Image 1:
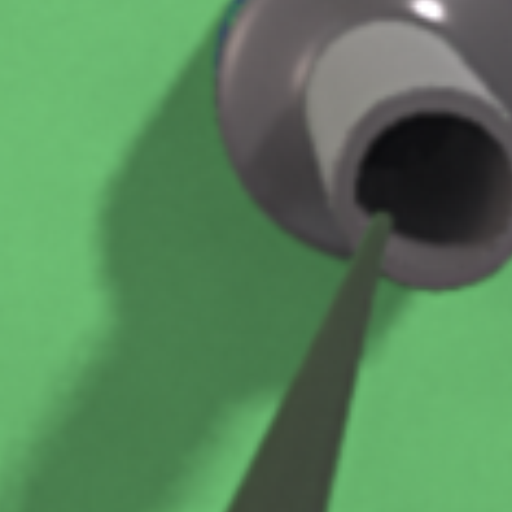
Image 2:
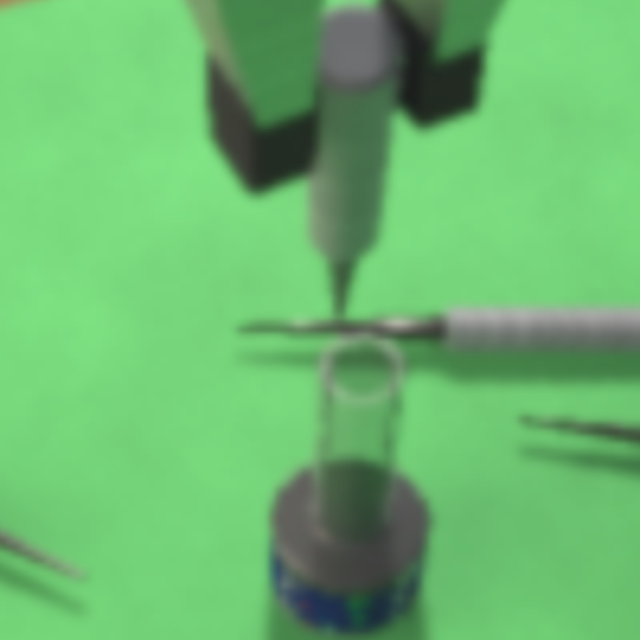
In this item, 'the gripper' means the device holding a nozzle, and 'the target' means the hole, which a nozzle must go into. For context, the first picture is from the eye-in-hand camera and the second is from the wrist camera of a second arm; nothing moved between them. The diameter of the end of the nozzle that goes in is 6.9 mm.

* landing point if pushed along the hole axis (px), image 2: (335, 377)
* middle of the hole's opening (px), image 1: (435, 189)
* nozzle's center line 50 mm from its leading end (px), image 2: (344, 226)
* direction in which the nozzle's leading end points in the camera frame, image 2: [0.03, 0.25, 0.97]
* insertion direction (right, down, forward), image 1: [0.06, 0.01, 1.00]
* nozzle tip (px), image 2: (339, 315)

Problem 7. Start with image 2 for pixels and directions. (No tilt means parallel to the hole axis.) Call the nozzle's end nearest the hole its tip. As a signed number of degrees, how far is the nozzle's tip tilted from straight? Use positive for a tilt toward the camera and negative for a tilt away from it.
-22°
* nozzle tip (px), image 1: (382, 220)
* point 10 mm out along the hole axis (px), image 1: (447, 212)
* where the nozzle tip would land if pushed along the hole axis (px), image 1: (365, 177)
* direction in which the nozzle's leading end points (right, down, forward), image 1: [0.29, -0.29, 0.91]
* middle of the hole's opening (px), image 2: (362, 368)
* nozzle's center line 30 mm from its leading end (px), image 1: (298, 457)
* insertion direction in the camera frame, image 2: [0.00, 0.60, 0.80]

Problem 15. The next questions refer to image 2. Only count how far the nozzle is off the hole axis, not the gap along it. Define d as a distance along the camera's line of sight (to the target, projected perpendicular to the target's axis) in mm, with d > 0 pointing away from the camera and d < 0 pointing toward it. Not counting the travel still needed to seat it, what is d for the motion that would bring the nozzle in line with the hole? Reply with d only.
2.5
